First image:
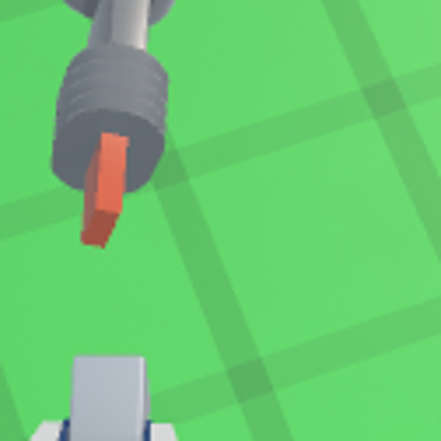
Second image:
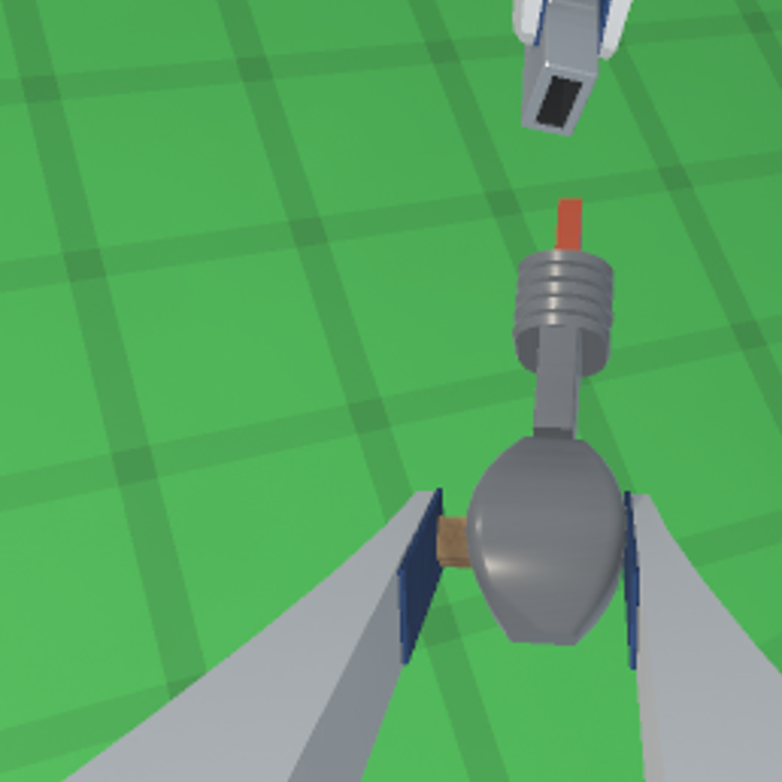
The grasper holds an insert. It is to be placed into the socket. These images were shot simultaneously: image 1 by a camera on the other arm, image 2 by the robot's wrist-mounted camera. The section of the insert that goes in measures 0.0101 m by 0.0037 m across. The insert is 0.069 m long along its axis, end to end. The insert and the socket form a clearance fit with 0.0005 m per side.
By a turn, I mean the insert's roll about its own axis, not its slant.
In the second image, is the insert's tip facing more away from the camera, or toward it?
away

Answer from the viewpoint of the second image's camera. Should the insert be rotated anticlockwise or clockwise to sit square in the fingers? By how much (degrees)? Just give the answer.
0 degrees
